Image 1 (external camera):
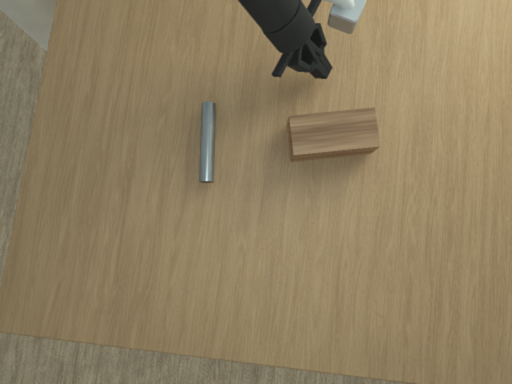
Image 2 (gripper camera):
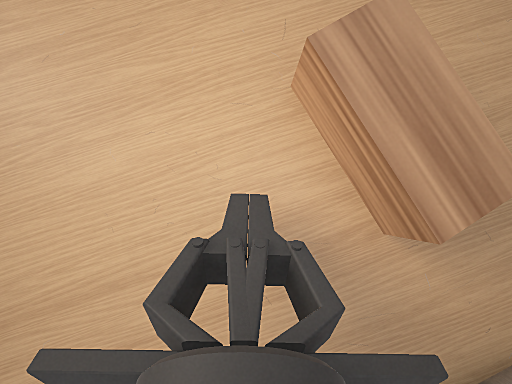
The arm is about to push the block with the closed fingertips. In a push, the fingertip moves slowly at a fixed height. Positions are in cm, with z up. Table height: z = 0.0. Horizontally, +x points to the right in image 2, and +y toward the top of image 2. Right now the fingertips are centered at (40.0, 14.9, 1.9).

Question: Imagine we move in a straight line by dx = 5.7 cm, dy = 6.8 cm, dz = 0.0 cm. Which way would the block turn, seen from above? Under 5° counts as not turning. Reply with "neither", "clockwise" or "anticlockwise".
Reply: clockwise

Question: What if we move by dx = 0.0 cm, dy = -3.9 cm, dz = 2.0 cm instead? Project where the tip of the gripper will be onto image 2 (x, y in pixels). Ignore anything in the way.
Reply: (248, 291)

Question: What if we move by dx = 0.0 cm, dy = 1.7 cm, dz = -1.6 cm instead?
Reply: (248, 183)

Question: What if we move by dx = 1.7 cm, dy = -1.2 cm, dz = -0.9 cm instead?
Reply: (276, 229)

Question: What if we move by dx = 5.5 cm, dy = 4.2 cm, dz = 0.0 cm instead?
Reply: (341, 138)

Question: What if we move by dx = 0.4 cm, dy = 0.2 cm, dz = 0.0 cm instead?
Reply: (256, 206)

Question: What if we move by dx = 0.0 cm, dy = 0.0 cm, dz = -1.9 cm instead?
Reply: (248, 209)
